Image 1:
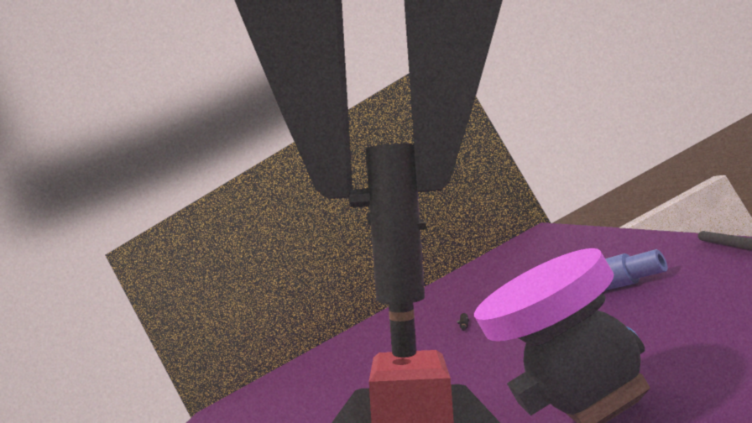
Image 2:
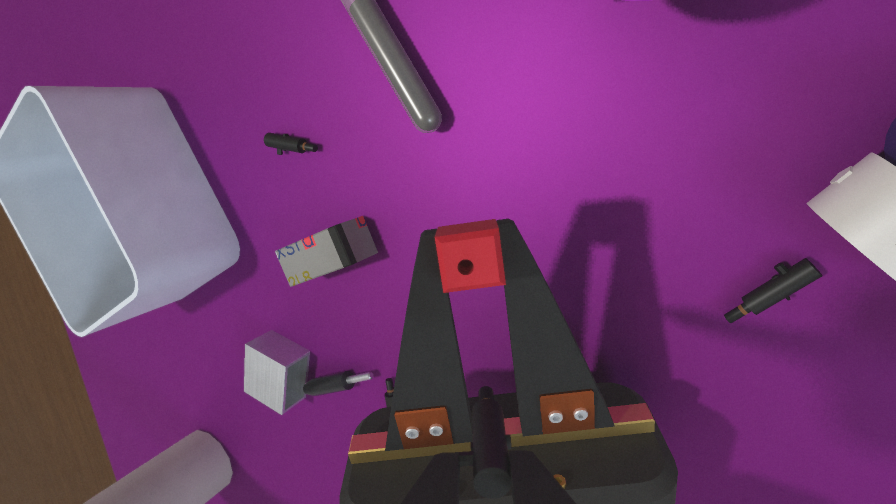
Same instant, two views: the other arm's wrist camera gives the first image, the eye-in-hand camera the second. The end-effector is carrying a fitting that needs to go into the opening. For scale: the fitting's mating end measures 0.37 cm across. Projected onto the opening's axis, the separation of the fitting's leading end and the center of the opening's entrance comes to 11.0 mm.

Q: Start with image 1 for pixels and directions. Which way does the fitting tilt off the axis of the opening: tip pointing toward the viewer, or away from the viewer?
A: Away
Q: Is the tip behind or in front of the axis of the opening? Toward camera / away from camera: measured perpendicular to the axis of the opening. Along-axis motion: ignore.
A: In front
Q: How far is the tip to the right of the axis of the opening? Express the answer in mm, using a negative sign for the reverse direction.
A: +0.6
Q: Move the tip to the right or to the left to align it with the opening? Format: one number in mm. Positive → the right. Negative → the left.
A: -0.6
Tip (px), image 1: (404, 353)
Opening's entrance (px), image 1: (401, 361)
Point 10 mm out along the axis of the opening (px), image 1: (398, 315)
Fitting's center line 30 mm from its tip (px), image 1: (390, 150)
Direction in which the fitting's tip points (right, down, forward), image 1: [0.07, 1.00, 0.03]
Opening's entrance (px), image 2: (465, 267)
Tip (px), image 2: (485, 392)
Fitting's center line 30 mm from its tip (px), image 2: (492, 481)
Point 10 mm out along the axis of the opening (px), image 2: (465, 278)
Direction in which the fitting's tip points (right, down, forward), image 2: [0.03, -0.29, 0.96]
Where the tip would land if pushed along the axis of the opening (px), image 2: (484, 371)
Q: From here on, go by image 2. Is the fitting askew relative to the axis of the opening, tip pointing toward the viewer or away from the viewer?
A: Toward
